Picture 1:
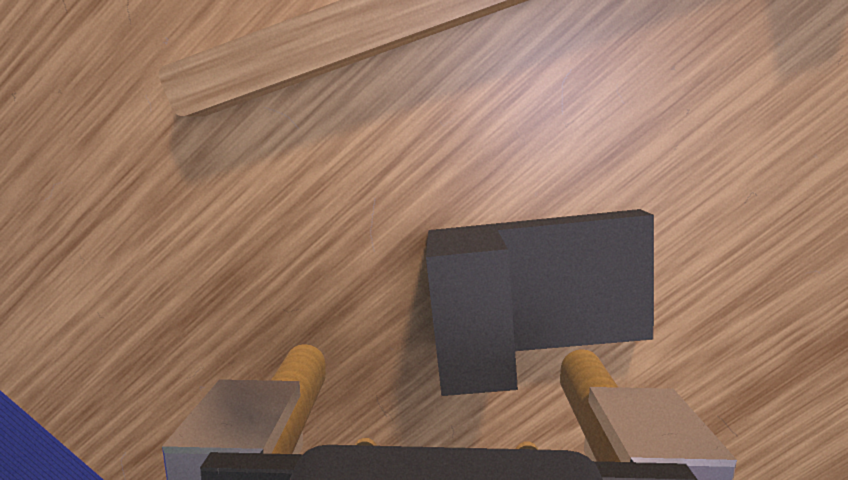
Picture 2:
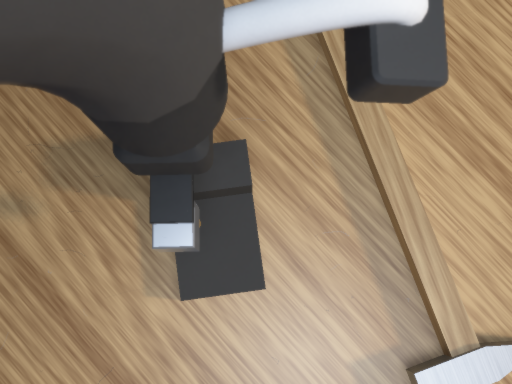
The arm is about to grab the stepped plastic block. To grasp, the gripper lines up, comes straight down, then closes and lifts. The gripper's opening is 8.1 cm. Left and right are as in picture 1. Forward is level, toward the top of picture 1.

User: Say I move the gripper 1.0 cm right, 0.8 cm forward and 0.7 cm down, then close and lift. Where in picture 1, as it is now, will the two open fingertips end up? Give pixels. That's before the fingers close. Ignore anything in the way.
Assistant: [356, 335] and [582, 339]

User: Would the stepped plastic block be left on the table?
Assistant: Yes
